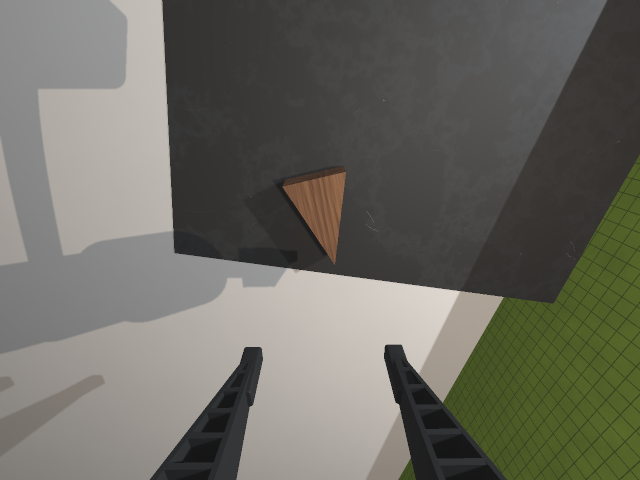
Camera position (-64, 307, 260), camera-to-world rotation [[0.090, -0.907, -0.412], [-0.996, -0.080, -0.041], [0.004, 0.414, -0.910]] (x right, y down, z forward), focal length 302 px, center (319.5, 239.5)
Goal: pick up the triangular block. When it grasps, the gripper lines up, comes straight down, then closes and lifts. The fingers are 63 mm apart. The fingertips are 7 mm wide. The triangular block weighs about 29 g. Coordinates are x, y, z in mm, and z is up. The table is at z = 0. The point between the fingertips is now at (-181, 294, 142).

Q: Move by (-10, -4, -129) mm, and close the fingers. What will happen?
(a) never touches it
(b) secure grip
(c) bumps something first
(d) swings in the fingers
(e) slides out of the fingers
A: b

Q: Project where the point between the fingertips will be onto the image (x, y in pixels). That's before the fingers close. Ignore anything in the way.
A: (325, 255)

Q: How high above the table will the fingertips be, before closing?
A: 13 mm
